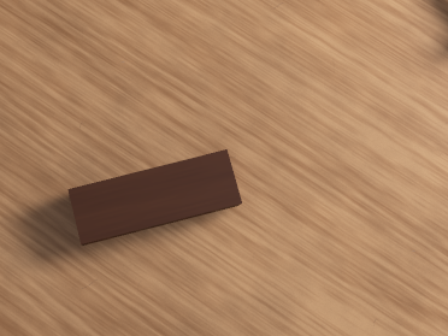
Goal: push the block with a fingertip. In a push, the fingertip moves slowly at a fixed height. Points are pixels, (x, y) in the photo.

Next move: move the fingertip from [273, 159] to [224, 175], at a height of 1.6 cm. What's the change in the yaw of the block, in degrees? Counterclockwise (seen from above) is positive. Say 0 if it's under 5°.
0

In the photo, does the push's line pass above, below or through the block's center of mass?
Through it

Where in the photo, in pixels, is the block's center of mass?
[154, 197]
